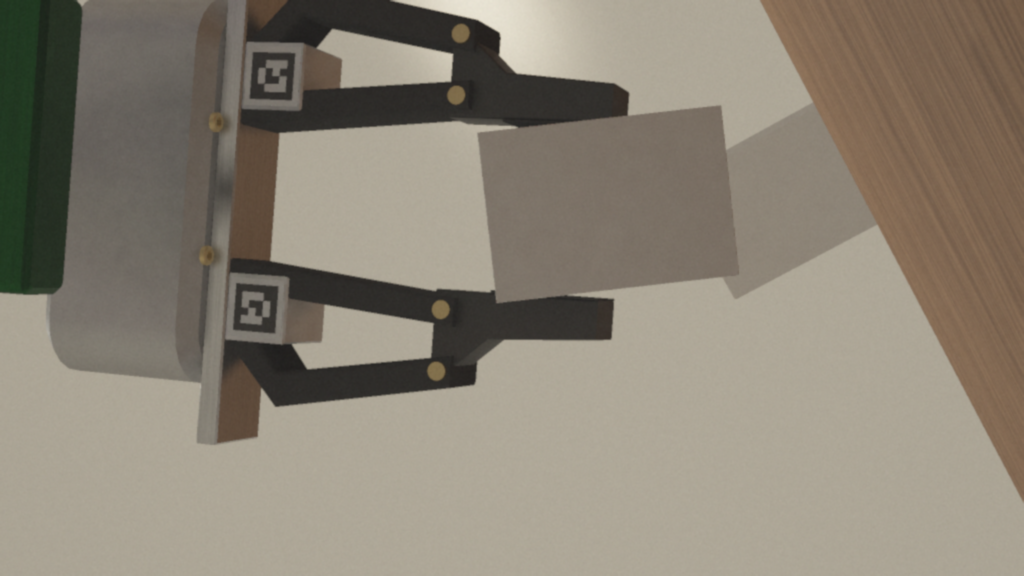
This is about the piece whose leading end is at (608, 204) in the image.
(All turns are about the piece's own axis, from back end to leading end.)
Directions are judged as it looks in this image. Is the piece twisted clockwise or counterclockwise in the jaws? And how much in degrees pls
Counterclockwise, 11 deg
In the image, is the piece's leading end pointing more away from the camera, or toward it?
Toward
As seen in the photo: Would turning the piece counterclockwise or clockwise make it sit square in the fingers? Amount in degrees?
Clockwise, 11 deg
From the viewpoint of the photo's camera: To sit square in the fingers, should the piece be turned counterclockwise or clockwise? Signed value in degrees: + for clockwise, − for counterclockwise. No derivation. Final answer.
11
